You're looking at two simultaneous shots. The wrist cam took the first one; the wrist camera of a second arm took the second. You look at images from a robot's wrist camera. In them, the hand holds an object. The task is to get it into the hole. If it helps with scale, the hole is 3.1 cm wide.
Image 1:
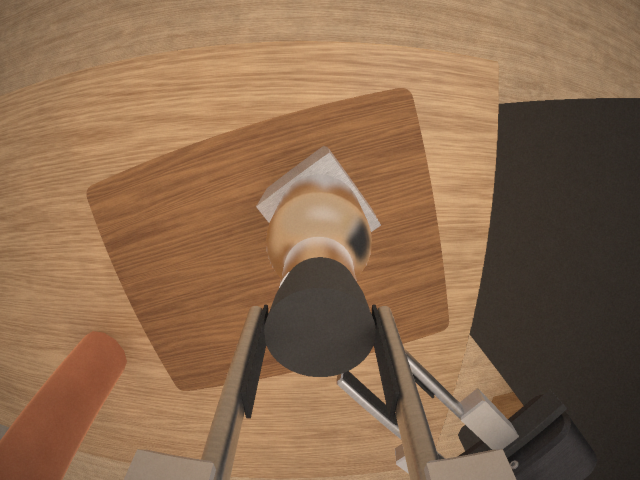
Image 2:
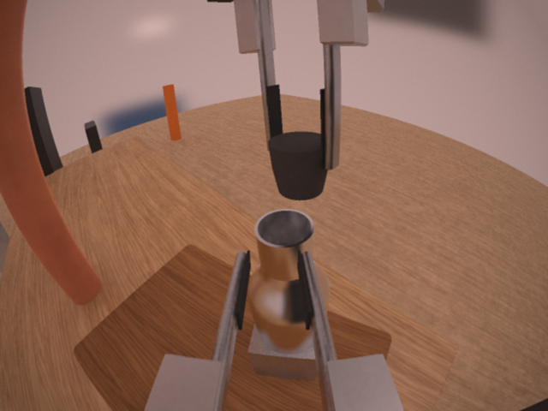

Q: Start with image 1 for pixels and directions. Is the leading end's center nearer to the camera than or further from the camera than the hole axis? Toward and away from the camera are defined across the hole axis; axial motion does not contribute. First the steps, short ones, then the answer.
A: Image 1: leading end at [319, 289], hole at [318, 298]
Image 2: leading end at [300, 187], hole at [284, 226]
Let g be the gap along the axis, d the offset away from image 1's camera, and s the offset to the right in image 1
s ≈ 0.6 mm
In image 1 it looks -3.0 mm out along the axis: 0.5 g + 0.86 d = -3.0
In image 2 it looks 20.8 mm out along the axis: 0.76 g - 0.45 d - 0.46 s = 20.8
Solving: g = 19.1 mm, d = -14.6 mm
Answer: Nearer
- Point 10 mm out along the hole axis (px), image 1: [318, 310]
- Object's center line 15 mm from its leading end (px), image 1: [319, 312]
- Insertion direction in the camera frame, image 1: [0.00, -0.35, 0.94]
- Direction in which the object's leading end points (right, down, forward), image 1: [0.00, -0.35, 0.94]
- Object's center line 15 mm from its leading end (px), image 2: [300, 163]
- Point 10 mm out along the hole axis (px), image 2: [283, 212]
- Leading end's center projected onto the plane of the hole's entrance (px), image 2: [301, 214]
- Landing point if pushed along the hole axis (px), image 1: [319, 267]
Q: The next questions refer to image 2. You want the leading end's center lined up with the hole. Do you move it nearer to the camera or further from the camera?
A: Nearer
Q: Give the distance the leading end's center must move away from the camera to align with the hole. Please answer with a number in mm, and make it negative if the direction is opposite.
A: -10.2
